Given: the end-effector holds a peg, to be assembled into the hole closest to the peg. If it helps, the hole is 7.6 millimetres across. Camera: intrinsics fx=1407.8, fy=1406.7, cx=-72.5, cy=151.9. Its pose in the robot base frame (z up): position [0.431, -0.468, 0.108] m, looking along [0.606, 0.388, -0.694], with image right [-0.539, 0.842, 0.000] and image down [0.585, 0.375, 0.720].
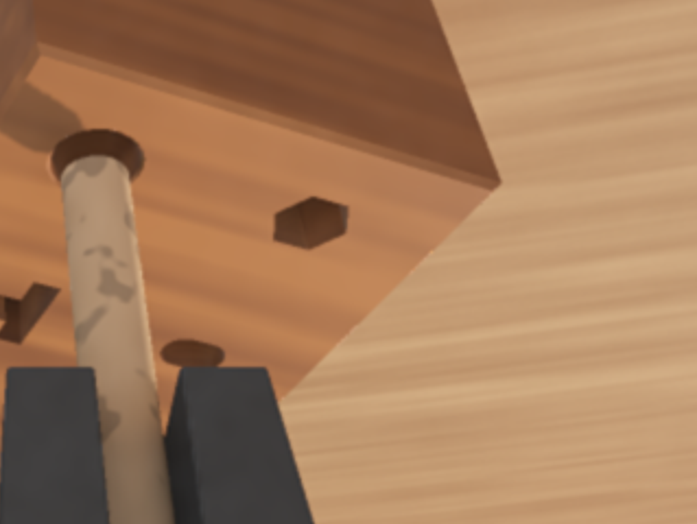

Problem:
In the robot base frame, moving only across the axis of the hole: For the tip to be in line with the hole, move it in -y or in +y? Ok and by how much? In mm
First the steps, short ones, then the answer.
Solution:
Move right ≈ 0.2 mm, along [-0.67, 0.74, 0.00]
Move away from the camera ≈ 0.8 mm, along [0.74, 0.67, 0.00]
y: 0.2 × 0.74 + 0.8 × 0.67 = 0.7 mm
Answer: +y, 0.7 mm

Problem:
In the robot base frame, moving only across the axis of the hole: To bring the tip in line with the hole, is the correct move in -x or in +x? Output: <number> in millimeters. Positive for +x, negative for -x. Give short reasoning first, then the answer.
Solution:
Move right ≈ 0.2 mm, along [-0.67, 0.74, 0.00]
Move away from the camera ≈ 0.8 mm, along [0.74, 0.67, 0.00]
x: 0.2 × -0.67 + 0.8 × 0.74 = 0.5 mm
Answer: 0.5

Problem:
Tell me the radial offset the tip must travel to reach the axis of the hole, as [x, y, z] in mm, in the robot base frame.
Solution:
[0.5, 0.7, 0.0]

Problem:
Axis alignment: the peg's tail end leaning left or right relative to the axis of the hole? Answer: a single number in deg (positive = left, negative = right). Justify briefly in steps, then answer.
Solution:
Tip at (94, 174)
20 mm back along its center line: (117, 379)
If it were straight, that would be at (117, 378)
The difference has a component of 0.3 px left
At about 14.06 px/mm, that's 0.3 / 14.06 = 0.0 mm
Its tail end leans asin(0.0 / 20) = 0° that way
Answer: 0

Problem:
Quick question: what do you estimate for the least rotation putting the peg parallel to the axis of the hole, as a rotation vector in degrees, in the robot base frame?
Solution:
[0, 0, 0]

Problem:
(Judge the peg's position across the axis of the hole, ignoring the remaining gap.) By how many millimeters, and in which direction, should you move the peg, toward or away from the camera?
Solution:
0.8 mm away from the camera

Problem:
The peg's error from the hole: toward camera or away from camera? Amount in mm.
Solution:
Toward camera, 0.8 mm.

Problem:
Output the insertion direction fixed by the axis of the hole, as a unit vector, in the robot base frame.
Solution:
[0.00, 0.00, -1.00]

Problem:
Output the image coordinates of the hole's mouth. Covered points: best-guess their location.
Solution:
(95, 163)

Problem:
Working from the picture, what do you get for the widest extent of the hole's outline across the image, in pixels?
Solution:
92 px

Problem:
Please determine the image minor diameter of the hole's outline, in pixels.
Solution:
62 px

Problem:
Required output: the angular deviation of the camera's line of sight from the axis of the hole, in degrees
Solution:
47°

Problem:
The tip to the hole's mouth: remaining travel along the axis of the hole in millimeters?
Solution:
2.0 mm

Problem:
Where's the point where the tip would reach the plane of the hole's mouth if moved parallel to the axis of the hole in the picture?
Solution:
(92, 156)
